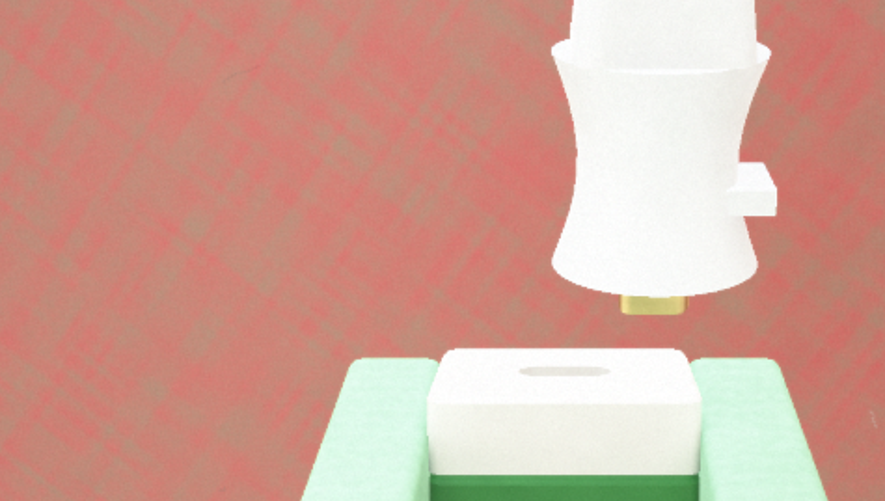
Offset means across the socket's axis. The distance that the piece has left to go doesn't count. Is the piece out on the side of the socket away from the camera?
Yes
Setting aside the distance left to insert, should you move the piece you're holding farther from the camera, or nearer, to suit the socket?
Nearer
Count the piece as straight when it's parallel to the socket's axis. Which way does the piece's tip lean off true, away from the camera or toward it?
Away
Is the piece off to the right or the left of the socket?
It's off to the right.
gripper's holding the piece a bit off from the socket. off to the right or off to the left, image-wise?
to the right
